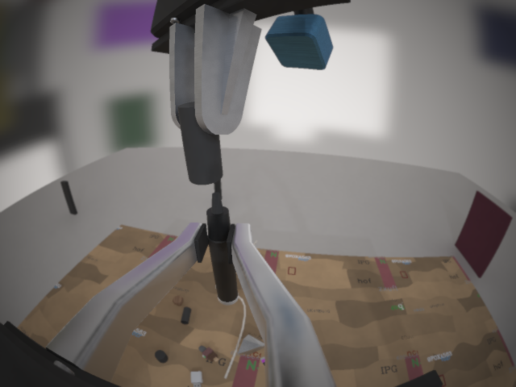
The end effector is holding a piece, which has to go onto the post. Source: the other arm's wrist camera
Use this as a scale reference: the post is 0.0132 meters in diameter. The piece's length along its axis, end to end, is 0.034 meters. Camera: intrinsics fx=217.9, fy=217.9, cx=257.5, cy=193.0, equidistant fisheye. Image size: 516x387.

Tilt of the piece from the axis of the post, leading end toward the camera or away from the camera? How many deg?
8 degrees away
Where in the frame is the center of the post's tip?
[215, 193]
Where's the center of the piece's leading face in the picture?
[206, 176]
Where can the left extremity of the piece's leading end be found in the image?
[189, 179]
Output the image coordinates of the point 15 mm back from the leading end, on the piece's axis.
[201, 146]
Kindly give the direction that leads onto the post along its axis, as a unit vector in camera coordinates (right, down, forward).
[0.00, 0.91, 0.42]
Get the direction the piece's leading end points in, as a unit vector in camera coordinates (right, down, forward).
[0.01, 0.84, 0.54]
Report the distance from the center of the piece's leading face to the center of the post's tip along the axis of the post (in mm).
10.7
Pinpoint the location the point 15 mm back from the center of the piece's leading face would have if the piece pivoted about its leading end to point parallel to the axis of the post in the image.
[203, 145]
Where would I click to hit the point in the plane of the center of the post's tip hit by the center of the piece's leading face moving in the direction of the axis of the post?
[208, 197]
